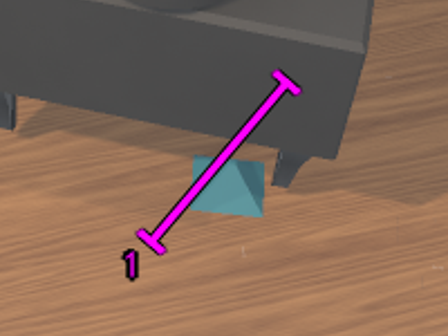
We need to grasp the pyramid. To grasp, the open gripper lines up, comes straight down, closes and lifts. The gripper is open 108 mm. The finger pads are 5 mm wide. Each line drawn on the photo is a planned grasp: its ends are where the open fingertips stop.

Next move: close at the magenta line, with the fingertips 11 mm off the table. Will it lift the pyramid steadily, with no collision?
No
